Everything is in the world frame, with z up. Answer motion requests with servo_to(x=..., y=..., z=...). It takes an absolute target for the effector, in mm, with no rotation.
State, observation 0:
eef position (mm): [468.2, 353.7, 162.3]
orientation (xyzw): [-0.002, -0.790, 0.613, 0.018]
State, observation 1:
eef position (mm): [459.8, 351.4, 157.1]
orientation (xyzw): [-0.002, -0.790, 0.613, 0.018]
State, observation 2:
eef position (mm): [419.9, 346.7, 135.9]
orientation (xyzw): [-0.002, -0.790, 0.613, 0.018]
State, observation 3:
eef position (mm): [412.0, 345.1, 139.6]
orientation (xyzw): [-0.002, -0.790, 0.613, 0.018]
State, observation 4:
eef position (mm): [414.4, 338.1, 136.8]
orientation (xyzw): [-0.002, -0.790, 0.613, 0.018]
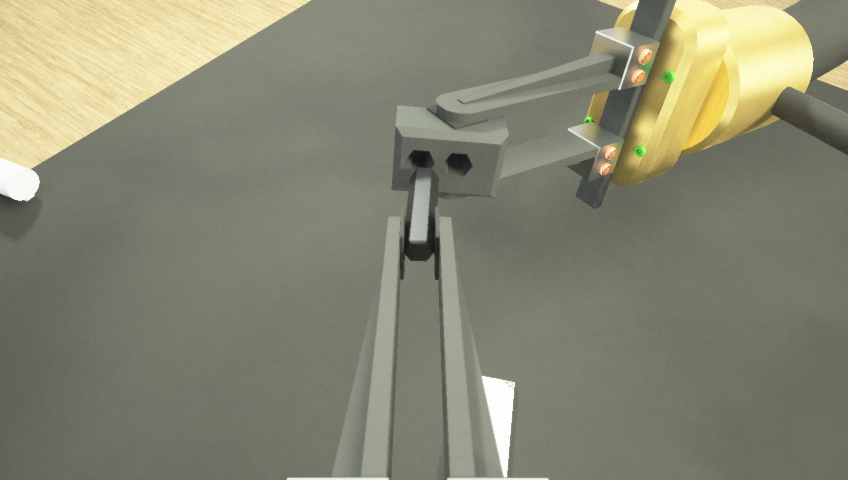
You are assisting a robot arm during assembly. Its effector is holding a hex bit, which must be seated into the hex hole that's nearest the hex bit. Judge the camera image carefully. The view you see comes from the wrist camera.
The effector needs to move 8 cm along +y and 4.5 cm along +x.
servo_to(x=459.4, y=418.1, z=136.8)
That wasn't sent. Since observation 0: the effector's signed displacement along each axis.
[-53.8, -15.6, -25.5]
